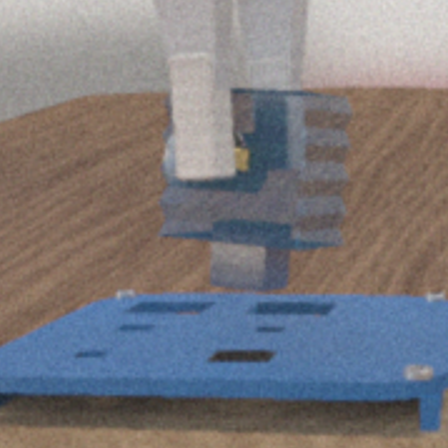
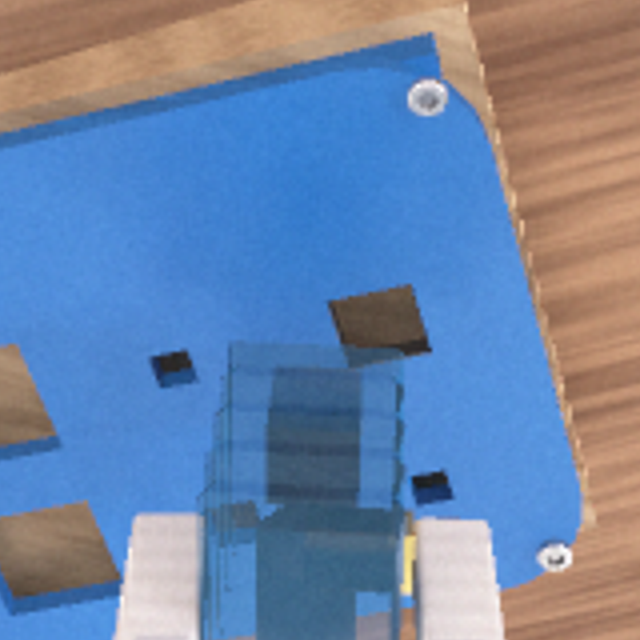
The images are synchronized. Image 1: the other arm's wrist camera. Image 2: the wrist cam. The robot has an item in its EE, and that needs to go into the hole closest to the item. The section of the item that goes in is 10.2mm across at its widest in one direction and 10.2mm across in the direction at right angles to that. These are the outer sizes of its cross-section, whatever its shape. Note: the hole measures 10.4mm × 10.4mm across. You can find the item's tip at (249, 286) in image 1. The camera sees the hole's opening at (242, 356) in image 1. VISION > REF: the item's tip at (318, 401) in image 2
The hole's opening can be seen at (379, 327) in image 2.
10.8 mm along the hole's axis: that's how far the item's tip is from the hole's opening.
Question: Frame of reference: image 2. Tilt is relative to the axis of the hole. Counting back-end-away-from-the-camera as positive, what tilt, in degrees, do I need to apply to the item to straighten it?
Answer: 4 degrees

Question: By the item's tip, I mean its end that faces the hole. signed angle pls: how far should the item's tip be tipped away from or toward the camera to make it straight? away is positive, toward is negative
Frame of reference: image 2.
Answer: -4°

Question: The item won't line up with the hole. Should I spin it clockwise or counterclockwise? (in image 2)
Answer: Spin it 16° counterclockwise.

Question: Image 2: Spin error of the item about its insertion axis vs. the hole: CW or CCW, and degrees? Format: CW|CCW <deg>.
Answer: CW 16

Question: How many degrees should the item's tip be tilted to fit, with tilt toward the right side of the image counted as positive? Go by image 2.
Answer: -2°

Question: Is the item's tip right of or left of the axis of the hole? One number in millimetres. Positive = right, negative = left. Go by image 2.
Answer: -7.4

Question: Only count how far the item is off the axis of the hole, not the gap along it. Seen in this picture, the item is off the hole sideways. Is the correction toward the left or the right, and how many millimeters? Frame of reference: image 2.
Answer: Toward the right, 7.4 mm

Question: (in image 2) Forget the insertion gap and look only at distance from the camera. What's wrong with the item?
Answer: Too far from the camera.

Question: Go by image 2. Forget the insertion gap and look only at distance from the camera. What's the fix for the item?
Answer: Move it toward the camera.
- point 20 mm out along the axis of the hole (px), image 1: (239, 238)
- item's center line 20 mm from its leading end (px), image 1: (255, 171)
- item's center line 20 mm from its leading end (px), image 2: (307, 529)
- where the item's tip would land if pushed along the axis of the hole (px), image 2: (320, 340)
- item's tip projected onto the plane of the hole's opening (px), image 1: (250, 347)
